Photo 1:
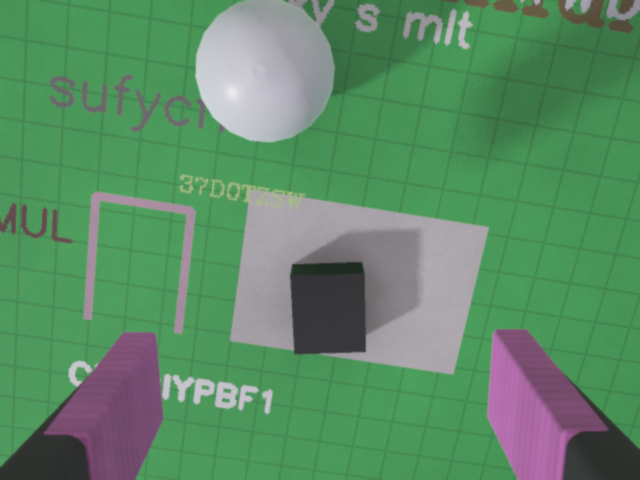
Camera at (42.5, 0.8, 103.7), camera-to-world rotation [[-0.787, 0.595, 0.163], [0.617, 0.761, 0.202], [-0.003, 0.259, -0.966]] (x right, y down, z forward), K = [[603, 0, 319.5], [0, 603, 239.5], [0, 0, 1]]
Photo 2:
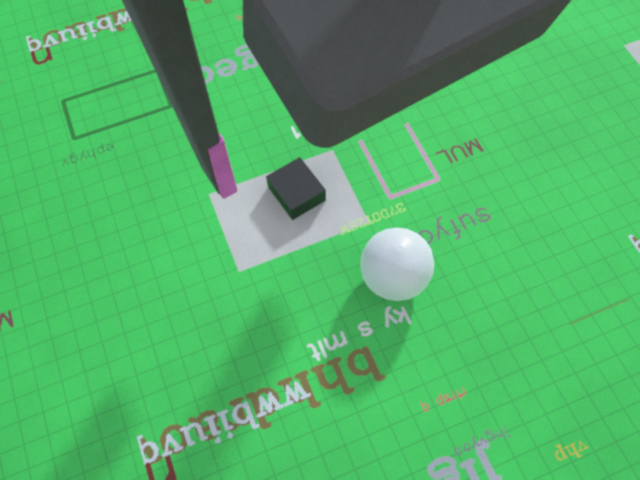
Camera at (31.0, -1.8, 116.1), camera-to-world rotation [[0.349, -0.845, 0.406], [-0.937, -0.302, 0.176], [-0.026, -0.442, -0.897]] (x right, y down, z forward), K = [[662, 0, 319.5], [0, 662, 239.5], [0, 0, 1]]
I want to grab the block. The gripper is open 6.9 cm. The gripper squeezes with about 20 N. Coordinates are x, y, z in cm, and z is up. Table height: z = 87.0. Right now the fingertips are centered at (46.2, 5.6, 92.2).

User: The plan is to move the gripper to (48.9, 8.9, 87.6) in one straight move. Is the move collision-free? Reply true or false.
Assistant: true

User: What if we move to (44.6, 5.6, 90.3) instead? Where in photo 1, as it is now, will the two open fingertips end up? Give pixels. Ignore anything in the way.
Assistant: (231, 301) and (522, 298)
